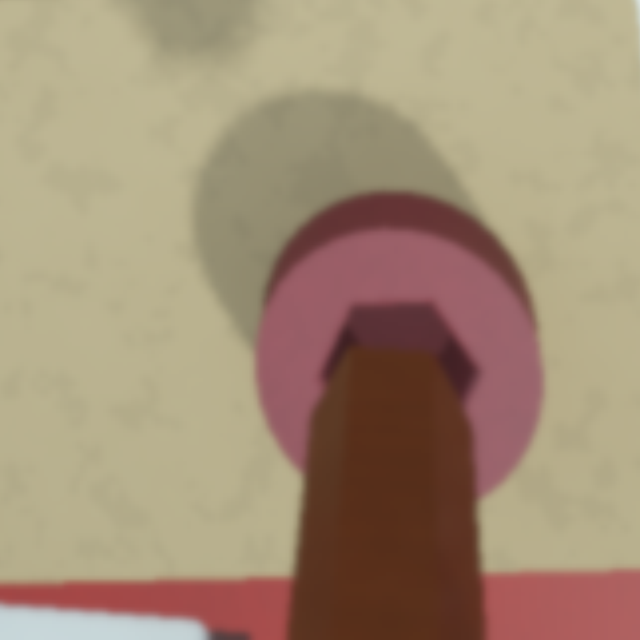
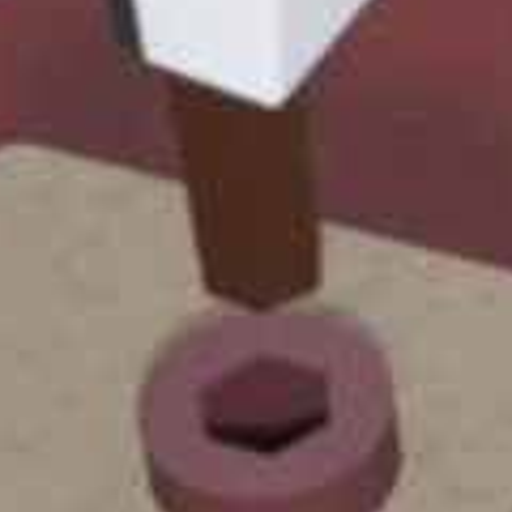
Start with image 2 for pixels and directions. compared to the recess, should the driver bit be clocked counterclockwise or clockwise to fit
counterclockwise
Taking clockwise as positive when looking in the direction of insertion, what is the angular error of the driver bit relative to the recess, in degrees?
6°
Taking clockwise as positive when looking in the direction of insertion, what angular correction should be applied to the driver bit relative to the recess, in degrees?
-6°
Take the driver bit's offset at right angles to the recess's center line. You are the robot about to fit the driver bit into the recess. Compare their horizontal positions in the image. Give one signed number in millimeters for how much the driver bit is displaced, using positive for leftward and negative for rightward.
-1 mm
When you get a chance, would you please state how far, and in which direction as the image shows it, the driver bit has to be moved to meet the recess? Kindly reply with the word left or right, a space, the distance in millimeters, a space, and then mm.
left 1 mm
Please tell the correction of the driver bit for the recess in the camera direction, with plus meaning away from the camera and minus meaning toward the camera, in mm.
-2 mm
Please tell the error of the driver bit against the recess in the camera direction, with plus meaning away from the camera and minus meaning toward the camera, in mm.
+2 mm
